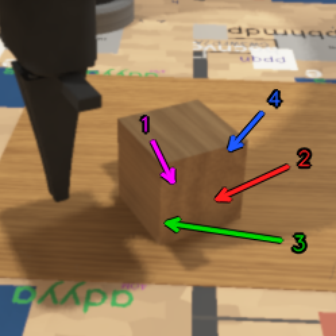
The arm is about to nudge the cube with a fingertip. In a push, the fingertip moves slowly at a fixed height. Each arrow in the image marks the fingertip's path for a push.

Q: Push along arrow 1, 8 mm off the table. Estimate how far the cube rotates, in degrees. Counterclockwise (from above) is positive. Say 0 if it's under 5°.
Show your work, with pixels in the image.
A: The push goes from (152, 141) to (172, 181).
In the image, it goes mostly down.
The center of mass is at (179, 169). Projected to the push's height, it's at (178, 194).
The push's line passes through the center of mass.
Pushing down, through the center of mass, slides it with almost no turn.
Answer: 0
